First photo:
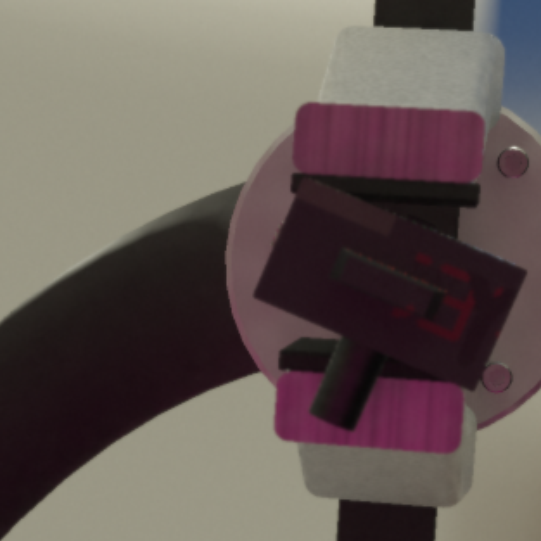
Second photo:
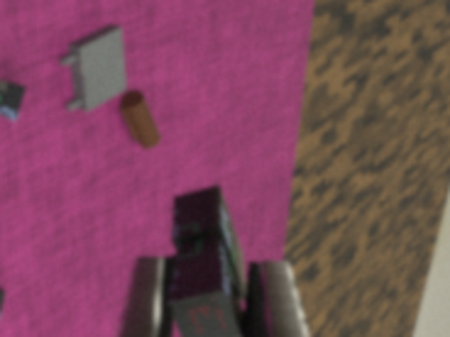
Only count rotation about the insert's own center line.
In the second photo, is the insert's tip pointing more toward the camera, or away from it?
away

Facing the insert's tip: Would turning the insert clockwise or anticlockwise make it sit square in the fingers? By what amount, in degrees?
anticlockwise, 19°
